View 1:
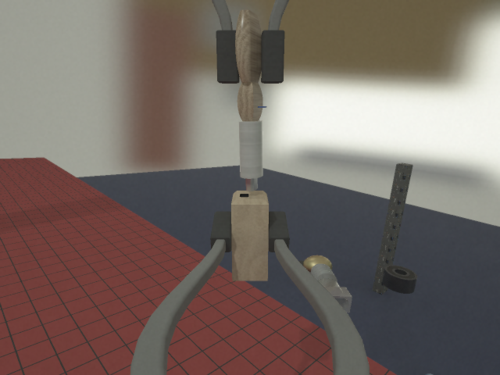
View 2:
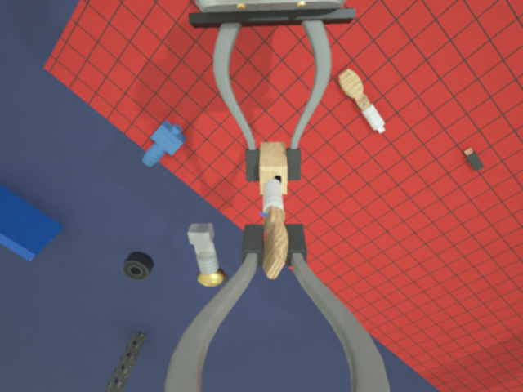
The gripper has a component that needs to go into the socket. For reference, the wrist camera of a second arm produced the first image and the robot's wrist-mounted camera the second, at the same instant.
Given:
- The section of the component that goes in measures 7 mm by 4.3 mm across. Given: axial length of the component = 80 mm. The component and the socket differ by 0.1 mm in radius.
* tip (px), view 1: [251, 189]
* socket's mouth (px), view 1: [244, 195]
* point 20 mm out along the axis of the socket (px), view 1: [244, 155]
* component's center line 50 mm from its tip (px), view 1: [250, 84]
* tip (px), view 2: [271, 182]
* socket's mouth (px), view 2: [277, 180]
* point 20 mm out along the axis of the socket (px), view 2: [278, 196]
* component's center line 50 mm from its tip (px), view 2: [273, 228]
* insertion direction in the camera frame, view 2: [0.02, -0.53, 0.85]
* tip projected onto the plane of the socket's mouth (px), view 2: [271, 180]
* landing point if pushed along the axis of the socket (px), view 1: [251, 195]
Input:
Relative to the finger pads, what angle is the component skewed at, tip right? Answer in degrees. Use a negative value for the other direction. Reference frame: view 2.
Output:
-1
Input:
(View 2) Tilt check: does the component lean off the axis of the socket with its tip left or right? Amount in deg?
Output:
left, 1 deg
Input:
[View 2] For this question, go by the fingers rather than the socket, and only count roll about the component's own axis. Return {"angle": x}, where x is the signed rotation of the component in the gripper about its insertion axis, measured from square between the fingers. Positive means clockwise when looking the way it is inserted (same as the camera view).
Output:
{"angle": 24}
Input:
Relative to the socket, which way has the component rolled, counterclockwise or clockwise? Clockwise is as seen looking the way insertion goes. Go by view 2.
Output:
clockwise
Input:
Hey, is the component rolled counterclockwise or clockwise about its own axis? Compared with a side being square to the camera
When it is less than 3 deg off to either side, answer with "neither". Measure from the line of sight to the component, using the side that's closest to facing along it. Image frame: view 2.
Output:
clockwise
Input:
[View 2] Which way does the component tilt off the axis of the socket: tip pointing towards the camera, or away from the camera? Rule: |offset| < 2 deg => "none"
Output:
none
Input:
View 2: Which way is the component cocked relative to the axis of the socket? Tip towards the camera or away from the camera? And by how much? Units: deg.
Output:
away, 1 deg
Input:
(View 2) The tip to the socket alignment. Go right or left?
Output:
right
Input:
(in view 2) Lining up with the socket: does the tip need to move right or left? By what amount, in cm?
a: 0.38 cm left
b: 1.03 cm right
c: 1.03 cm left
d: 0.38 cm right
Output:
d
